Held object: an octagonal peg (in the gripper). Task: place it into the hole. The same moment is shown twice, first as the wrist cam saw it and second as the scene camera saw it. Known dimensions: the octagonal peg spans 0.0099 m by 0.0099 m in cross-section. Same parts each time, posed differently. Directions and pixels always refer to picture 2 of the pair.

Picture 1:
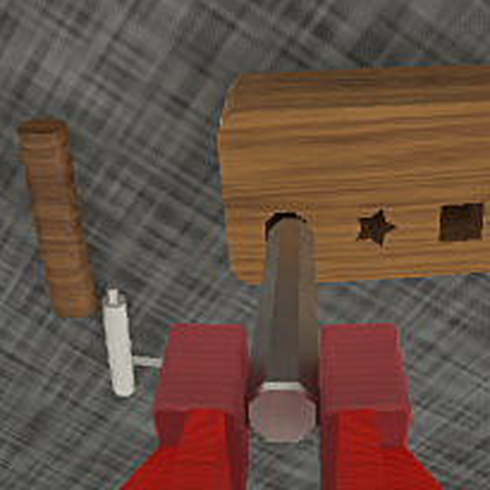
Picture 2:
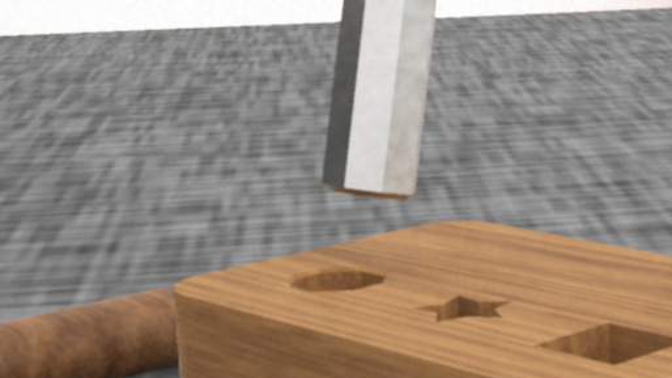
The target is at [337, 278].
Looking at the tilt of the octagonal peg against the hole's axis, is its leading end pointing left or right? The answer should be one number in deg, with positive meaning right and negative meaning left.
-9.9

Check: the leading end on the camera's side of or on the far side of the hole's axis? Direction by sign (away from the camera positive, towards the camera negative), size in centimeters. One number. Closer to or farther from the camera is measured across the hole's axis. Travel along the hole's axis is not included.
0.1

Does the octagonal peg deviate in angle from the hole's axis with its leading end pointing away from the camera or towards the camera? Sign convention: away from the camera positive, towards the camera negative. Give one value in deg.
-8.1
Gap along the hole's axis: 0.9 cm

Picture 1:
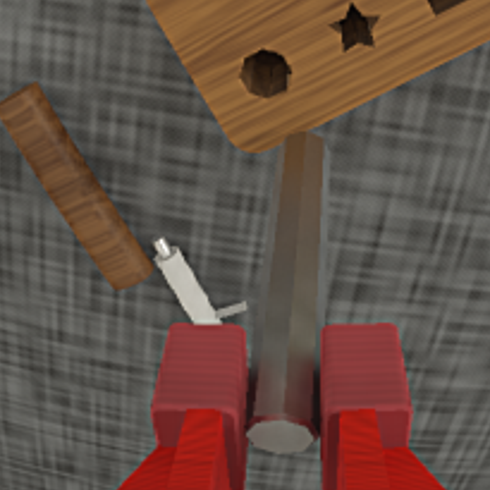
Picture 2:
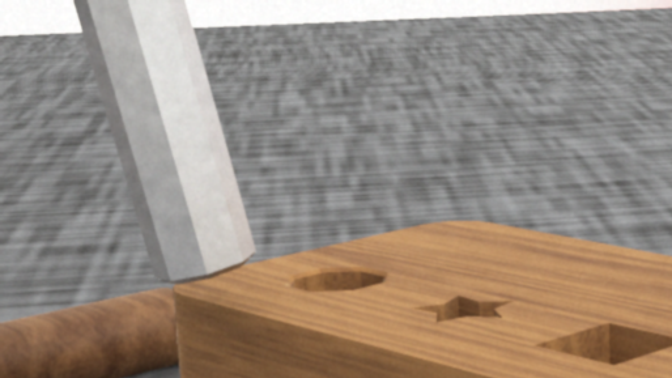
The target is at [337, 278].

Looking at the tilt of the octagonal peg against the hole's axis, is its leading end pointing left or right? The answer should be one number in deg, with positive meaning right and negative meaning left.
11.2

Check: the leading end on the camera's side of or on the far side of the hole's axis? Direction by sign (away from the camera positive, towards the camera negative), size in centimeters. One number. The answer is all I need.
-1.0
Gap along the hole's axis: 0.4 cm
